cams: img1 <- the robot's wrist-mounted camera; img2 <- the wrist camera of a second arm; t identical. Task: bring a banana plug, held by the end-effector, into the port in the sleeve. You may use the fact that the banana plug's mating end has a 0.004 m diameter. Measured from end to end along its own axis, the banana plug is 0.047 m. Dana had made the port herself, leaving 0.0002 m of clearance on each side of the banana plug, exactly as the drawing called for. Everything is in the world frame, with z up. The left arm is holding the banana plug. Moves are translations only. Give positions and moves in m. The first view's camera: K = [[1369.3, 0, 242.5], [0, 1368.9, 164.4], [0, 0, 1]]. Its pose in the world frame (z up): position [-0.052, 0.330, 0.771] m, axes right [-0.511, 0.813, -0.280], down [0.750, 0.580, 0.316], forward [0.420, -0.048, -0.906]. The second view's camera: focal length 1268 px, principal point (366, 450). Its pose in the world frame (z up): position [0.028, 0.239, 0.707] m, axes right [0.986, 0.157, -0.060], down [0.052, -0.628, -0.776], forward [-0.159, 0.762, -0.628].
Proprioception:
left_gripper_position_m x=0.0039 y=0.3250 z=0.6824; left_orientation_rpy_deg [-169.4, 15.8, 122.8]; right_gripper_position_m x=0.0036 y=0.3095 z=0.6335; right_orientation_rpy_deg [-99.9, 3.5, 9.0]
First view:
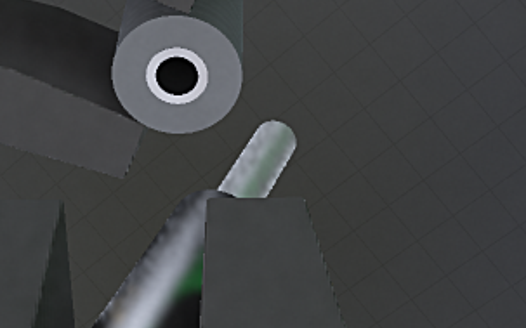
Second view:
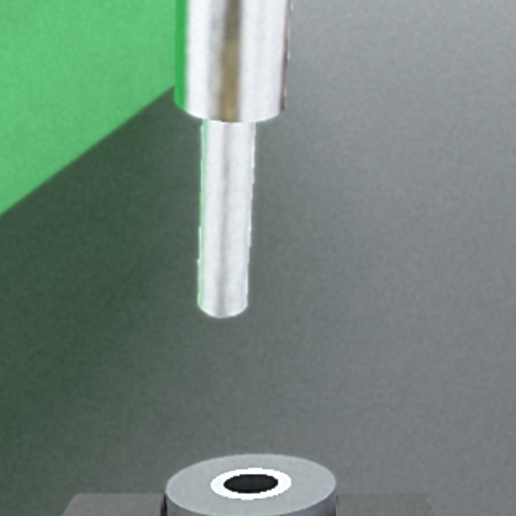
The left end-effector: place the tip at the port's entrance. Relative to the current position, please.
x=0.0044 y=-0.0124 z=-0.0081

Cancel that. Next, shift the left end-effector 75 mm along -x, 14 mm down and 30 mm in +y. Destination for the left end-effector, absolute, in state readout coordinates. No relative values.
x=-0.0711 y=0.3550 z=0.6684

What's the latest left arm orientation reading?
[-169.4, 15.8, 122.8]
